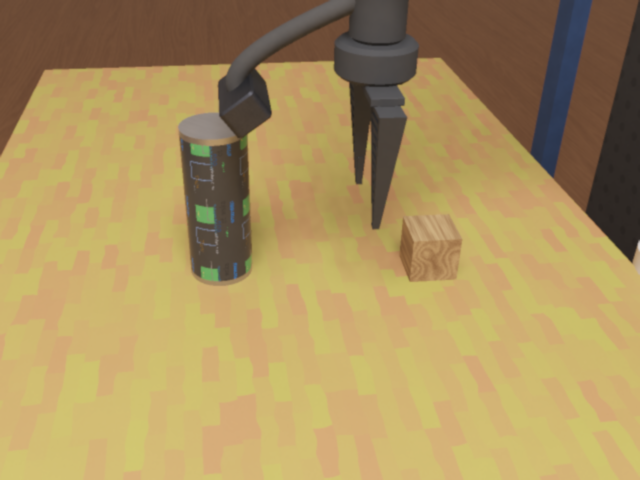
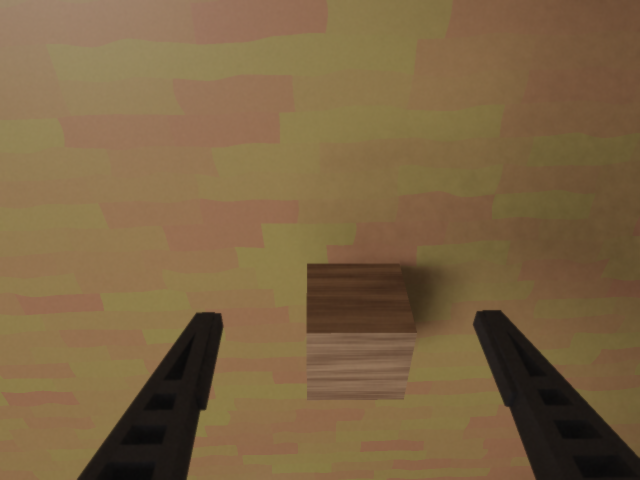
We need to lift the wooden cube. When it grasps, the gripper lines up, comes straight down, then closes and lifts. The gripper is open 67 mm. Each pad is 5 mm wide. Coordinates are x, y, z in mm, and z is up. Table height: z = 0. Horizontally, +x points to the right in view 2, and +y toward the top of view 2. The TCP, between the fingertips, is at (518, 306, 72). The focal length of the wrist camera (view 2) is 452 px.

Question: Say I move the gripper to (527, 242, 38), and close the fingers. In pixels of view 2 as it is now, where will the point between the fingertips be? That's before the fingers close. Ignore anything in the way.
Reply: (358, 366)

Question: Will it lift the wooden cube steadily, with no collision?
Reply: Yes
